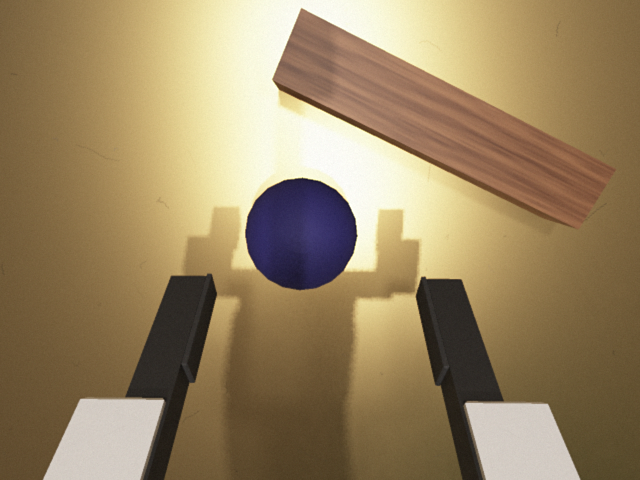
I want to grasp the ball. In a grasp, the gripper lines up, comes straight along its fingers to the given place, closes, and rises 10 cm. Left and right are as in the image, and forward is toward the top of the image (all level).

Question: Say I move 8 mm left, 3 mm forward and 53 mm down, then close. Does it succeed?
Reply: Yes.

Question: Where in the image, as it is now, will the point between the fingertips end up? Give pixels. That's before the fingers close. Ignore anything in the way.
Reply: (300, 242)
